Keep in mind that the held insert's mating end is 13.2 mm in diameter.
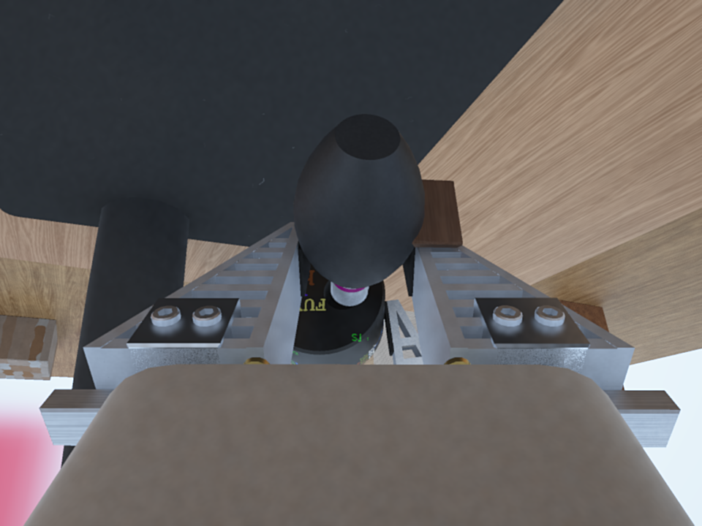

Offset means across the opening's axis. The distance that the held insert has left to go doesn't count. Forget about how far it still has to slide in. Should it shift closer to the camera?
No

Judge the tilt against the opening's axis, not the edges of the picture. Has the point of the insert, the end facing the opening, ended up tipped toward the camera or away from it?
Toward the camera

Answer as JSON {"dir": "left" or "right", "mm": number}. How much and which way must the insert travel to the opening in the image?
{"dir": "left", "mm": 2.3}

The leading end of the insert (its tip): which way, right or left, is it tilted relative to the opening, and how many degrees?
Left, 7°

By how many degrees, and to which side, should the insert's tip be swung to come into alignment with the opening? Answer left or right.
7 degrees, right
